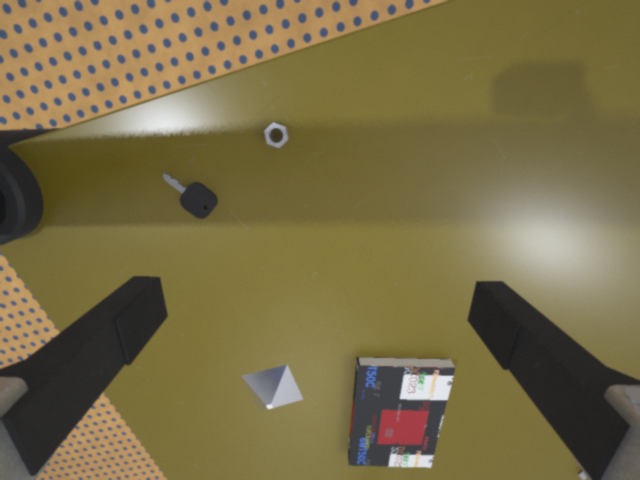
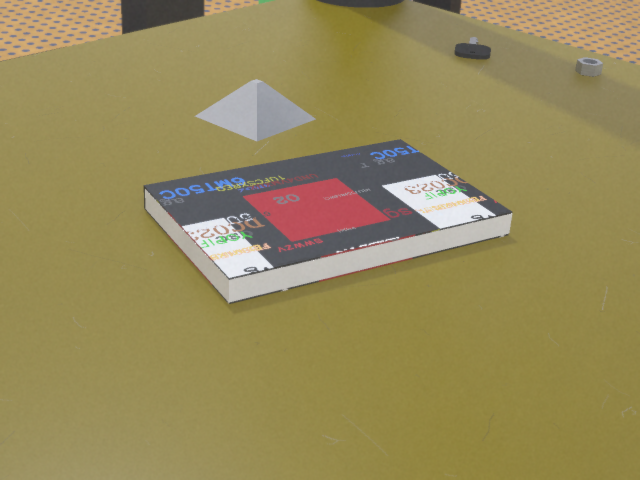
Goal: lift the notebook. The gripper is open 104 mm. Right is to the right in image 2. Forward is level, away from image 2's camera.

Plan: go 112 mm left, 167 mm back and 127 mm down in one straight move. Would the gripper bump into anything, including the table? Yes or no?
No
